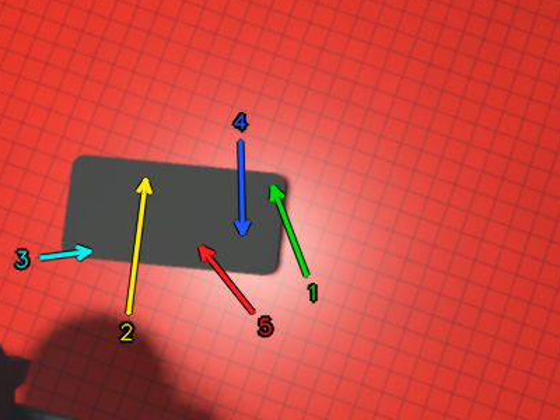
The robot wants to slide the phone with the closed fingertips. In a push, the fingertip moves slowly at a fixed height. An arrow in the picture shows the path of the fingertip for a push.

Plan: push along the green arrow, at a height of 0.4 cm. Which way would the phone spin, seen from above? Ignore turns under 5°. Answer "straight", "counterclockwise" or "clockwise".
counterclockwise

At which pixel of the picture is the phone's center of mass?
(175, 215)

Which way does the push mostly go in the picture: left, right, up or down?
up
